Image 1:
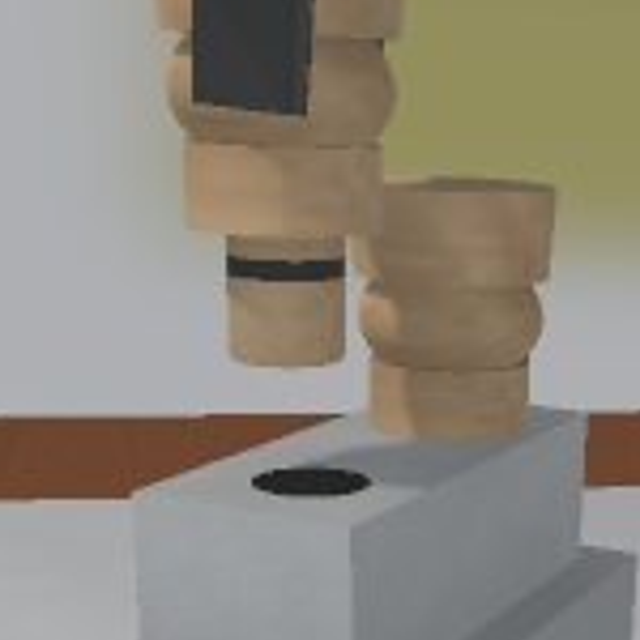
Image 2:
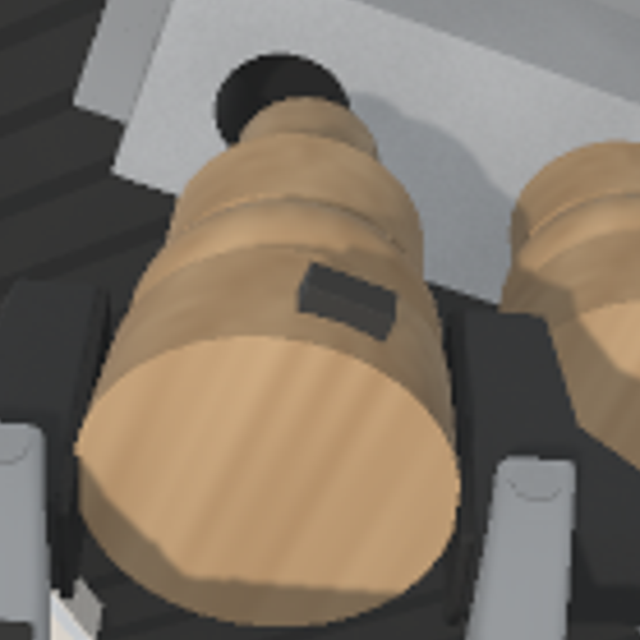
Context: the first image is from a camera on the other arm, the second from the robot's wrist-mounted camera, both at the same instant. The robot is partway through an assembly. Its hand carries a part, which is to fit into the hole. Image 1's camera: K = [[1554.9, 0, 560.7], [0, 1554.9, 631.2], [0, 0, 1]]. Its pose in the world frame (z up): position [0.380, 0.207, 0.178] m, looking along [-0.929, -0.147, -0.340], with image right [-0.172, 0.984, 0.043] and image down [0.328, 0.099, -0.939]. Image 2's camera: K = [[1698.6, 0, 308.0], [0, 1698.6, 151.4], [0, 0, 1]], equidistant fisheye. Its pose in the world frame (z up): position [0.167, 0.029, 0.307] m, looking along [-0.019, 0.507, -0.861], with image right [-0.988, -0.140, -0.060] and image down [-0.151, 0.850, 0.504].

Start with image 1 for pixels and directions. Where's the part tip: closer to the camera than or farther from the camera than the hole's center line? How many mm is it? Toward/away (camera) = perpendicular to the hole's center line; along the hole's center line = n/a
Farther, 5.0 mm

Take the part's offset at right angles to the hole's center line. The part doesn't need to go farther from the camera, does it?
No, it doesn't.
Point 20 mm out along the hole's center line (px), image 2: (270, 197)
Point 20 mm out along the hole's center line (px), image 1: (309, 345)
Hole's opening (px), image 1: (311, 481)
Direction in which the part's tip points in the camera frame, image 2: [0.06, -0.50, 0.86]
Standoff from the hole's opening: 17.3 mm
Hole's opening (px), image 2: (282, 114)
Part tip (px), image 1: (287, 357)
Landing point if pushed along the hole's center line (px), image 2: (316, 87)
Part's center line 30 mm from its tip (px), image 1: (283, 142)
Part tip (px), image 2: (308, 157)

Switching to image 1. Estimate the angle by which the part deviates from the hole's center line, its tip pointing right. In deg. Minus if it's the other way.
0
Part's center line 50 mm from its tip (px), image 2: (273, 430)
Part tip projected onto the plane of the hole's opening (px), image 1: (289, 473)
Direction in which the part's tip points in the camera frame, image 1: [-0.04, 0.94, 0.34]
